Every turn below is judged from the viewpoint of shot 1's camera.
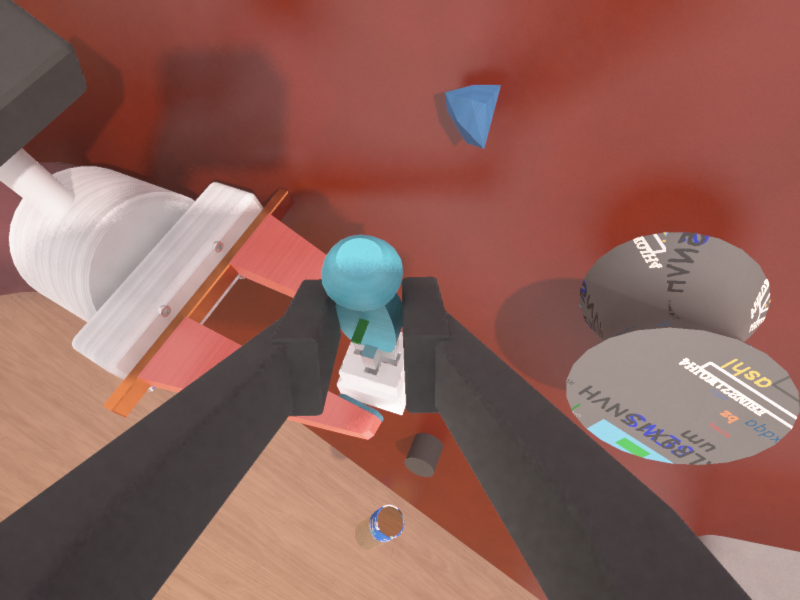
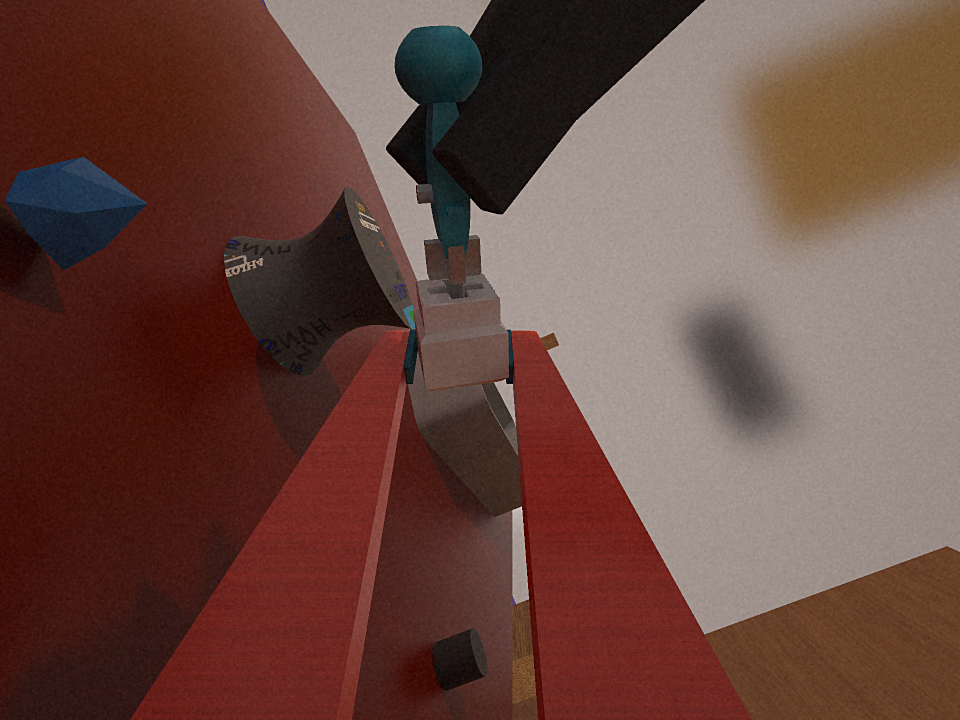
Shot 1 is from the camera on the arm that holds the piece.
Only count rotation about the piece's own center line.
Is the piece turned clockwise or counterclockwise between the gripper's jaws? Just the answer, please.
Clockwise
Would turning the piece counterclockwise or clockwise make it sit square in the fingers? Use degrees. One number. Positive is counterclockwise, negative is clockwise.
19
